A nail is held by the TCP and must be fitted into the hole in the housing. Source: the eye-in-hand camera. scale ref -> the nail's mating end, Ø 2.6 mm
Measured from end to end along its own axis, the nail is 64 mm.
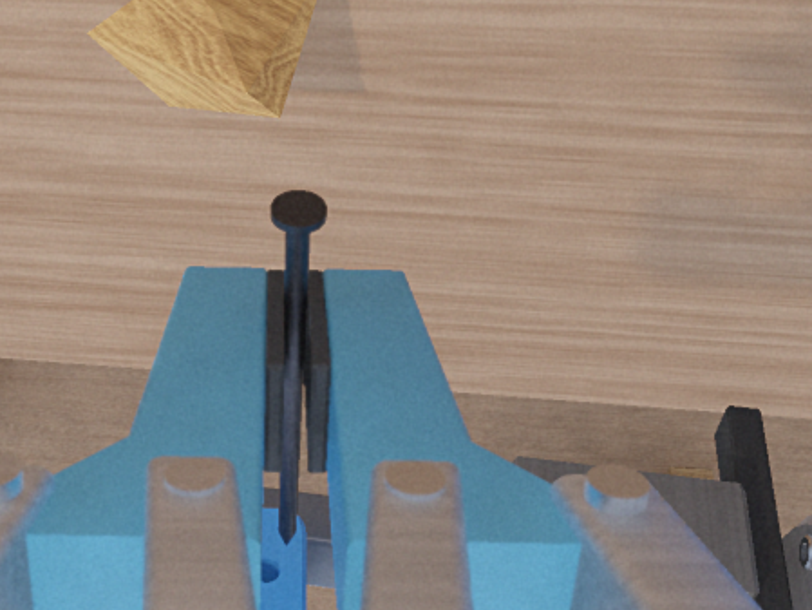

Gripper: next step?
Move the nail 3 mm left and 2 mm towards the camera. Then slide it straight in.
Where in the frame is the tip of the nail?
[286, 544]
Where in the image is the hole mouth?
[266, 570]
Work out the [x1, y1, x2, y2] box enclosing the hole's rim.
[253, 558, 280, 582]
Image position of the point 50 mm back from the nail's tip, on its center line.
[295, 304]
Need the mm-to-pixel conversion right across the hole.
6.9
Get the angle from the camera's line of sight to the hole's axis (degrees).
30°
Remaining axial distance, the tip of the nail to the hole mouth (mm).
3 mm
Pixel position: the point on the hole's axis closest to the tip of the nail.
[266, 558]
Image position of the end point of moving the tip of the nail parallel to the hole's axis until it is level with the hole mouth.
[286, 556]
